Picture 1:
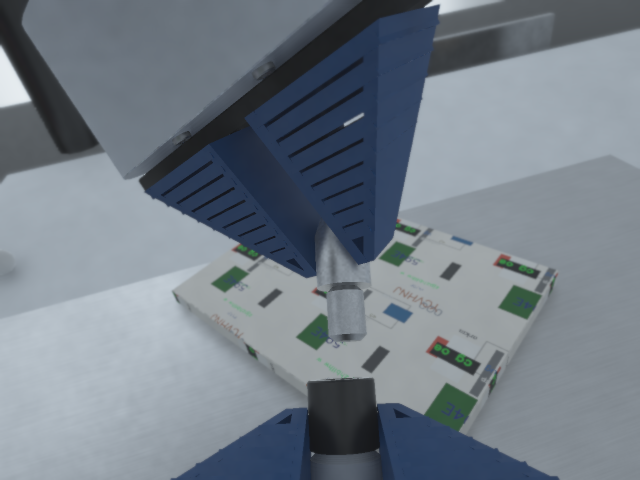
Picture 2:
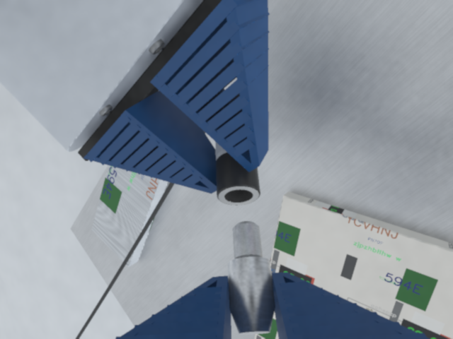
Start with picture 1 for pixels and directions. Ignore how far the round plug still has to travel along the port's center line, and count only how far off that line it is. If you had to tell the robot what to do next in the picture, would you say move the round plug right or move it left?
I'd say move it left.

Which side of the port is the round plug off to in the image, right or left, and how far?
Right, 2.5 mm

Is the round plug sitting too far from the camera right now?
Yes

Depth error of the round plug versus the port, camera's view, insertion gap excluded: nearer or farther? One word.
farther
